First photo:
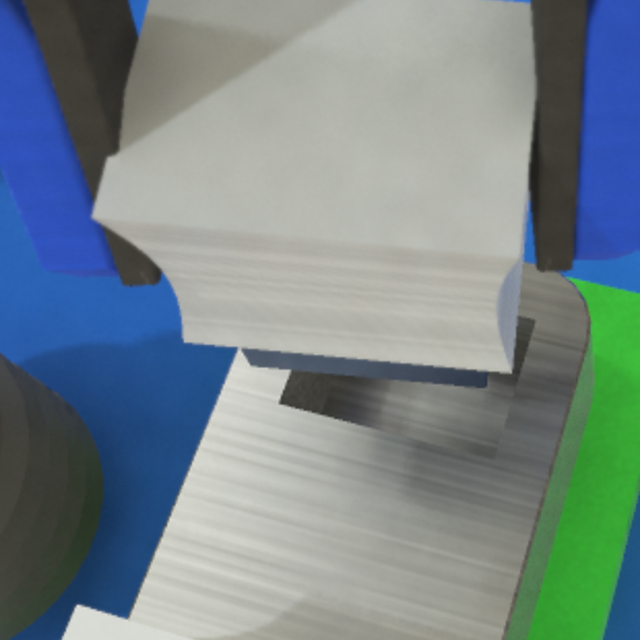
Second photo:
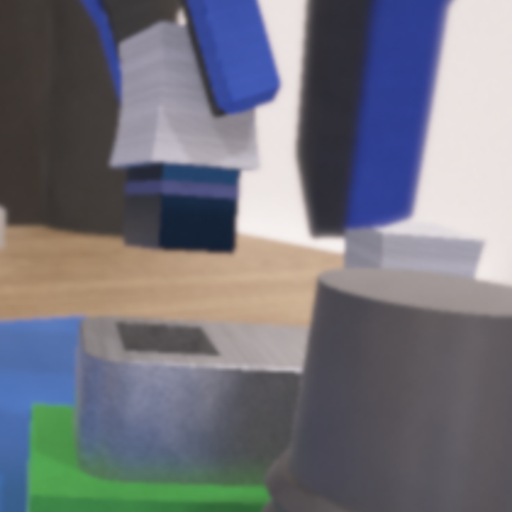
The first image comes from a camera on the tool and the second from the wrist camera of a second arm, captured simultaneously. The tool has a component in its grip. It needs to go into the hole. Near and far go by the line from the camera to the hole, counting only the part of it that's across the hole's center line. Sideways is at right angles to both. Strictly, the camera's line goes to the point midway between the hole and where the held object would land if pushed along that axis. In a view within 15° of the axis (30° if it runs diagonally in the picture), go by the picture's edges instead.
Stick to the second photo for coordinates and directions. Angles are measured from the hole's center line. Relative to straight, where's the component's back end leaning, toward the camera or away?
It's leaning away from the camera.
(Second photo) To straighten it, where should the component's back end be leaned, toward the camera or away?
It should be leaned toward the camera.
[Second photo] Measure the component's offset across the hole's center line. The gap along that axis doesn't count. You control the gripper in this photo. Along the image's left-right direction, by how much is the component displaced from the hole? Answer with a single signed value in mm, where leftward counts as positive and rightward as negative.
-0.7 mm
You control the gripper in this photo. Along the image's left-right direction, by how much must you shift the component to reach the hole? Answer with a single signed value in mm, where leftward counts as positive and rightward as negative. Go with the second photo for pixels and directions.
+0.7 mm
